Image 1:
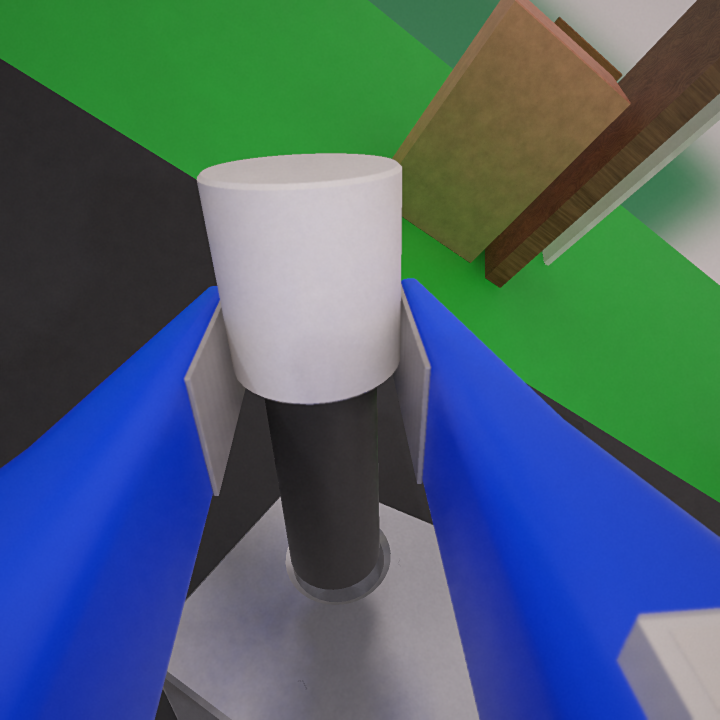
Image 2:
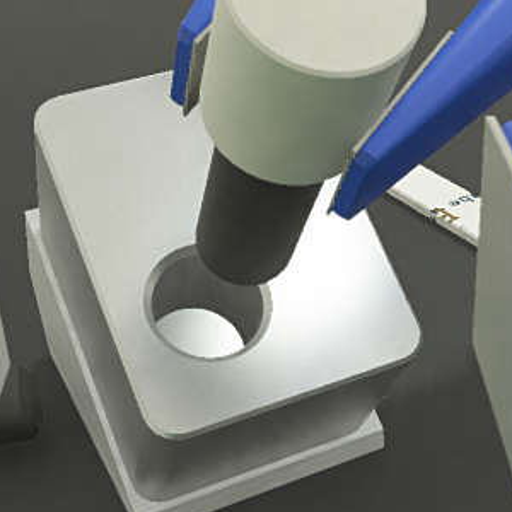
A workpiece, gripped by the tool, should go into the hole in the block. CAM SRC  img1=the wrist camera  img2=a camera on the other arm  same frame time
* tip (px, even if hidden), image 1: (335, 555)
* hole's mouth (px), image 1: (338, 554)
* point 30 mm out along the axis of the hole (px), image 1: (331, 451)
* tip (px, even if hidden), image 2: (243, 244)
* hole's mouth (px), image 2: (208, 301)
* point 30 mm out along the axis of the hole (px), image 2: (230, 223)
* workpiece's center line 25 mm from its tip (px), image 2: (266, 175)
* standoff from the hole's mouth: 10.5 mm
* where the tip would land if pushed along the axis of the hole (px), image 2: (235, 270)
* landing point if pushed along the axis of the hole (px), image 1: (338, 588)

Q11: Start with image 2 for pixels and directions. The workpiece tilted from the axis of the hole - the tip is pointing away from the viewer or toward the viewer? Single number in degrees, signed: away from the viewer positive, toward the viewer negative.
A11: 1

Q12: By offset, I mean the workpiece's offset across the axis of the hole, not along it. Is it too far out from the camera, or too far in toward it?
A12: Too far out from the camera, 7.3 mm.

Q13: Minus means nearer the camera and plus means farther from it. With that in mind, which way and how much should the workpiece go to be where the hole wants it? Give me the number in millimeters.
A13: -7.3 mm
